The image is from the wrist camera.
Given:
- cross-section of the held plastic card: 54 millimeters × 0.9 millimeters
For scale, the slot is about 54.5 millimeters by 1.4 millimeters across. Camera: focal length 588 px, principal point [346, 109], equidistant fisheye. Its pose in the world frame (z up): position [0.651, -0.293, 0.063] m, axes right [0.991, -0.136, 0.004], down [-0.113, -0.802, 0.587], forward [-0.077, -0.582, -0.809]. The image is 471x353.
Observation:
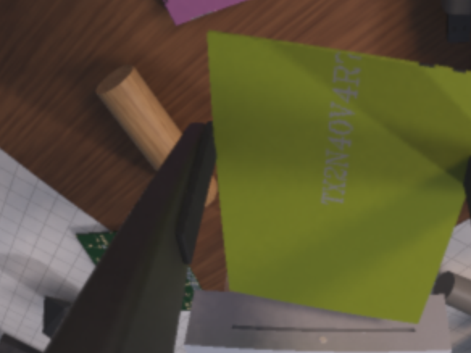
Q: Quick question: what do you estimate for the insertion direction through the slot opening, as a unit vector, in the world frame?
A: [-0.16, -0.99, 0.00]
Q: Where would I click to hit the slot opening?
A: [323, 330]
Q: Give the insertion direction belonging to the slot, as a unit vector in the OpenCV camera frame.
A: [-0.02, 0.81, 0.59]
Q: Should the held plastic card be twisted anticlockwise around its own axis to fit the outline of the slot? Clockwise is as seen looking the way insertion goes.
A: yes
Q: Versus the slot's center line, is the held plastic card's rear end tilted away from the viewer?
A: no
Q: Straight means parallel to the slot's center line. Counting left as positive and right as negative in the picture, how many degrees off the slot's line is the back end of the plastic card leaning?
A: -4°
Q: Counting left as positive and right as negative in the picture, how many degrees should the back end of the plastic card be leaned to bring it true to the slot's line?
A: 4°
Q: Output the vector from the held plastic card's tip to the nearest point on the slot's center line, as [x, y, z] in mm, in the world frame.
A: [-0.2, 0.0, -0.1]
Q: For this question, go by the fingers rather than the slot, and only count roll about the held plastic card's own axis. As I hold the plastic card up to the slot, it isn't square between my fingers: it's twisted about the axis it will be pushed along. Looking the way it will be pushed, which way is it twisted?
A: Clockwise
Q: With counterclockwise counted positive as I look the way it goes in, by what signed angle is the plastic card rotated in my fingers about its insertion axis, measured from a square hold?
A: -9°
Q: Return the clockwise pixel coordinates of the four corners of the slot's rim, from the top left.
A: [235, 325], [411, 328], [412, 331], [234, 328]
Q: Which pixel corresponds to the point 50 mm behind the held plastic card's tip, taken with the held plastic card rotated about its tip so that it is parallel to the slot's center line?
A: [321, 178]
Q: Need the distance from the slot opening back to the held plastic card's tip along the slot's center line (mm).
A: 11.9 mm
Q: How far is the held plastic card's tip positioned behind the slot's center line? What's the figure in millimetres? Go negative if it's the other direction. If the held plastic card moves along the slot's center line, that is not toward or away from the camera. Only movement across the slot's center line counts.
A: -0.1
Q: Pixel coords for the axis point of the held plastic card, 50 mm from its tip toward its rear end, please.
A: [337, 190]
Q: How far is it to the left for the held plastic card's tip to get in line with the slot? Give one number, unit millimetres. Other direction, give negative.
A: 0.2
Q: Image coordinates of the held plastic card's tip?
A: [323, 307]
